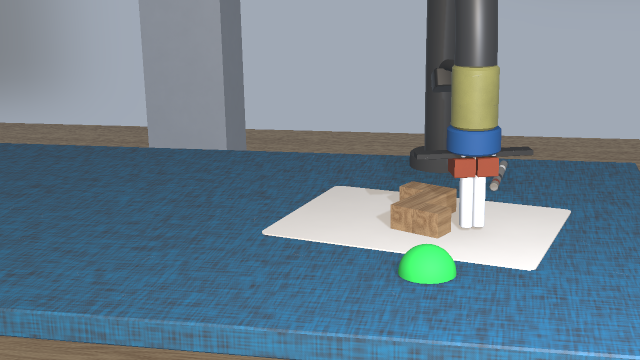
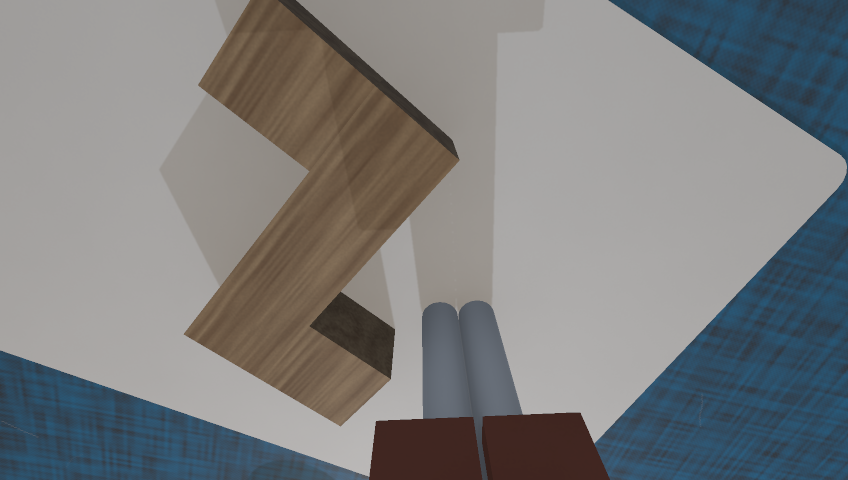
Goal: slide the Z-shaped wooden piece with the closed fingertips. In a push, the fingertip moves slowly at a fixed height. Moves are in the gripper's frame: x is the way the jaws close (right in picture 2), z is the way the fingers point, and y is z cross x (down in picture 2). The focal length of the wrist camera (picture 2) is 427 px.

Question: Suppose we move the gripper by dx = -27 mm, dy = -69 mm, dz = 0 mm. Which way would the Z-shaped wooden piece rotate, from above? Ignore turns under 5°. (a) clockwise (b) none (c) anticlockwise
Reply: c
